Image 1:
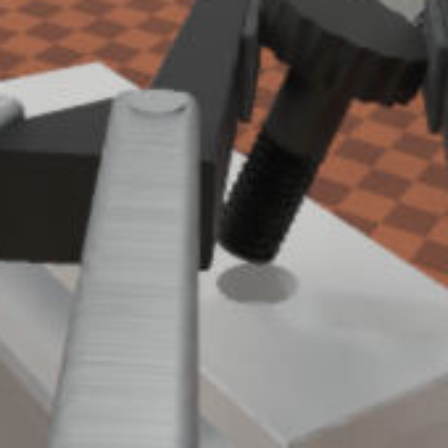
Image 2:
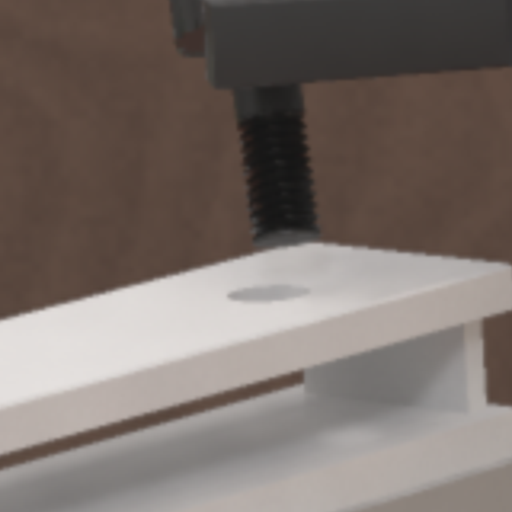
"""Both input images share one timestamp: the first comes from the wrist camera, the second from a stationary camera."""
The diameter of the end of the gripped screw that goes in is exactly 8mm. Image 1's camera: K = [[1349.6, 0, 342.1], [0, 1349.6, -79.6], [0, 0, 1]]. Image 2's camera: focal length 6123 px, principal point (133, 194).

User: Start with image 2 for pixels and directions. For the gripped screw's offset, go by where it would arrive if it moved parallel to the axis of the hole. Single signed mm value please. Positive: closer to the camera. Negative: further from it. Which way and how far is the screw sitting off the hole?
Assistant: 1.4

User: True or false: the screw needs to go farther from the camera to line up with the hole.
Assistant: True

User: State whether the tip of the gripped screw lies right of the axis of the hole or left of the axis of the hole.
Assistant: right

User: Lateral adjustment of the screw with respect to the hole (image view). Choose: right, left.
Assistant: Left

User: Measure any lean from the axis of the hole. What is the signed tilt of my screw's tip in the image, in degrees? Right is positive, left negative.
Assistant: 3.8°

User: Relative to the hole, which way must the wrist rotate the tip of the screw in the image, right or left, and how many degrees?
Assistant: Left, 3.8 degrees

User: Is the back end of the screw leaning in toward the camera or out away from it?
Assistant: away

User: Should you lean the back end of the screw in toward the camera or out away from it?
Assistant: toward
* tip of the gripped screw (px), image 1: (243, 244)
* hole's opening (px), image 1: (257, 283)
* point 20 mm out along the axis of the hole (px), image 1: (265, 118)
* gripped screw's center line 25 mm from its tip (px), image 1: (338, 48)
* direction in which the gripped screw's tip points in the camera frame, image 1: [-0.42, 0.88, 0.22]
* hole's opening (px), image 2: (268, 293)
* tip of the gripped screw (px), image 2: (287, 241)
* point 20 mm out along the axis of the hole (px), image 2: (257, 115)
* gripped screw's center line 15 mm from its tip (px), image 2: (269, 109)
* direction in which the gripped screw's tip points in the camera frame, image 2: [0.12, 0.97, -0.19]
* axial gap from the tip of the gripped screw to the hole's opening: 6.0 mm
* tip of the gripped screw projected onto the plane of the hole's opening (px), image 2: (290, 294)
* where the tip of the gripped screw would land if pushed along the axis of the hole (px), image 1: (241, 292)
